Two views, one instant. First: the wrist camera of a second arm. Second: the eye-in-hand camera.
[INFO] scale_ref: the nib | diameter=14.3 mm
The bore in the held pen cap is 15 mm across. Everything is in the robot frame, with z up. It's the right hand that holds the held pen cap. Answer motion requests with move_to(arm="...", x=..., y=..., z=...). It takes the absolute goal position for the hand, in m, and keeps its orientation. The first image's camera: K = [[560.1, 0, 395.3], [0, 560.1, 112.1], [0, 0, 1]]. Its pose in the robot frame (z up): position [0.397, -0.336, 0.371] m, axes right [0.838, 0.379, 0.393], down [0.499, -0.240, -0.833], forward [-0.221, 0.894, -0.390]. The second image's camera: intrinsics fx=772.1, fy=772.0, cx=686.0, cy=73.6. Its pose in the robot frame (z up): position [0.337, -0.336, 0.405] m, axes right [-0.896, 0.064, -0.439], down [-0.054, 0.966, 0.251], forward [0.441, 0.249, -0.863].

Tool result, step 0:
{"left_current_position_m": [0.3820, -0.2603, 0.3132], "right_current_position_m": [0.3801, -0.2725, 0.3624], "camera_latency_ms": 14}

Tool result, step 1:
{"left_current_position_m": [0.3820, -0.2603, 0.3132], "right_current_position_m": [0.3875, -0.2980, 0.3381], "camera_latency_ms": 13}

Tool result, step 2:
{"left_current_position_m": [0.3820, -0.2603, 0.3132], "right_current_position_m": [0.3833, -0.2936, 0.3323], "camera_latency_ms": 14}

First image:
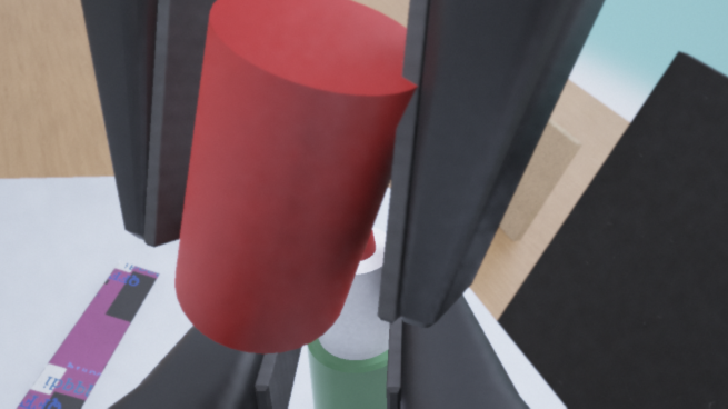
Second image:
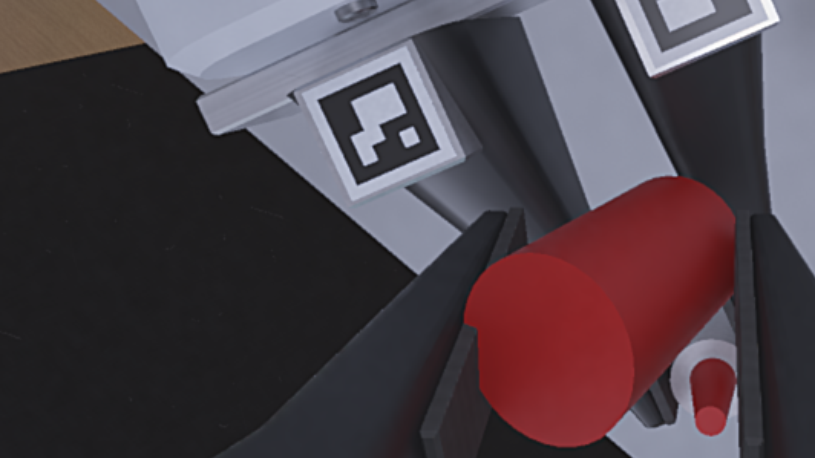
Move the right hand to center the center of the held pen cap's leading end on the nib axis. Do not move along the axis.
move_to(arm="right", x=0.3794, y=-0.2677, z=0.3347)
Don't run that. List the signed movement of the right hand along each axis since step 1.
[-0.0042, 0.0044, -0.0058]
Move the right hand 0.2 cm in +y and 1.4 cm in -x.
move_to(arm="right", x=0.3693, y=-0.2916, z=0.3323)
